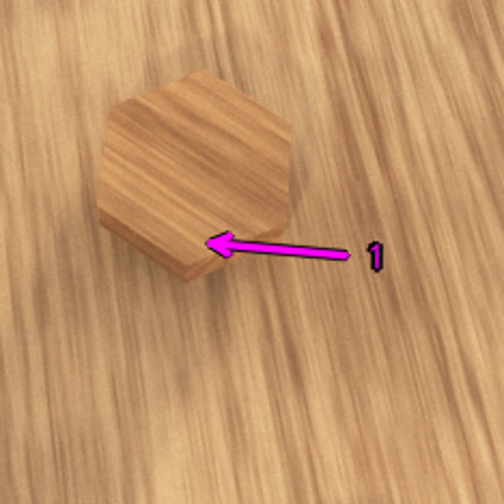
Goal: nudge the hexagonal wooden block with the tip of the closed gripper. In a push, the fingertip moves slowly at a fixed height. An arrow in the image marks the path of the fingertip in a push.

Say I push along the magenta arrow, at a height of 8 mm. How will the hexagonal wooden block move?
It slides, and turns clockwise by about 25° (seen from above).

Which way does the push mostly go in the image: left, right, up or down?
left
